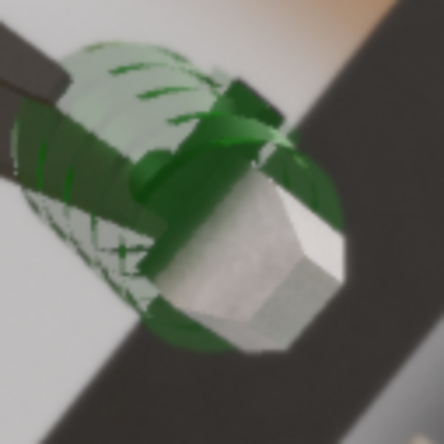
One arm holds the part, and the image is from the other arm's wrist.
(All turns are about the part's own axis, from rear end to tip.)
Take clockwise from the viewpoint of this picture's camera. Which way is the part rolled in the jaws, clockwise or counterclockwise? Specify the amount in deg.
counterclockwise, 5°

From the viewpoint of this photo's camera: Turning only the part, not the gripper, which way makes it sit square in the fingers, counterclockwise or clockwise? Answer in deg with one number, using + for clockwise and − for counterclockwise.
+5
